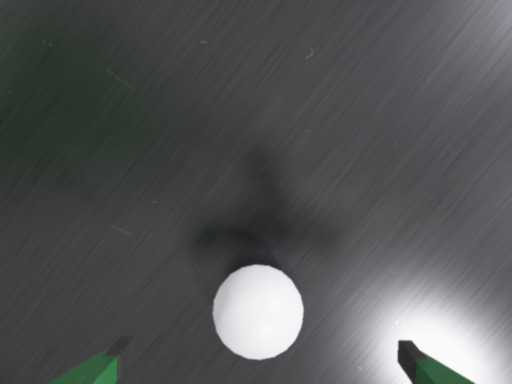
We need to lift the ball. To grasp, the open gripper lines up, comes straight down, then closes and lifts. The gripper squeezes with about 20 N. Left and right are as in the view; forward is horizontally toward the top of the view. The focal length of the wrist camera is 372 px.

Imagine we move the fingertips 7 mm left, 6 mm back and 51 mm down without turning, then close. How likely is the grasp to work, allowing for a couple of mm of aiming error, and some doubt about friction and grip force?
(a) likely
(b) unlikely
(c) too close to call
a
